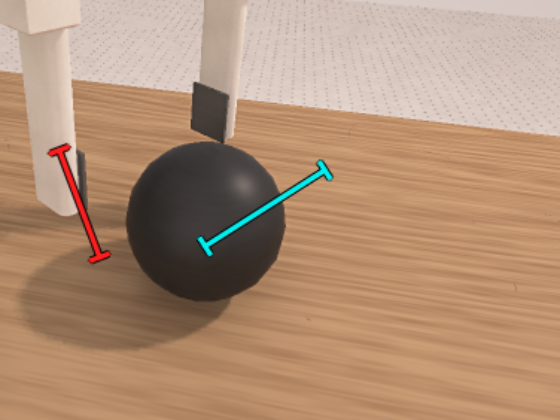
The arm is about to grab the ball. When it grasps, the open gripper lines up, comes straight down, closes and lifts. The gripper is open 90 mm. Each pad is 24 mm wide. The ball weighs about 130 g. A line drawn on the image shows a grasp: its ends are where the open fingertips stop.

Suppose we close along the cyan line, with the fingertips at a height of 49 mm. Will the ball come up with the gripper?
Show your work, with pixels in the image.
Open fingertips: (205, 246) and (324, 170)
Way in: a finger hits the ball at (185, 212).
Answer: No.
